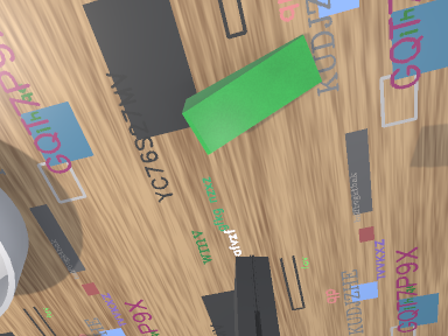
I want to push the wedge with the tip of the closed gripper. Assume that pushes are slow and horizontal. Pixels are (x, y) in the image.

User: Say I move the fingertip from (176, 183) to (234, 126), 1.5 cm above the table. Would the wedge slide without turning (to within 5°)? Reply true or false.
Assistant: false
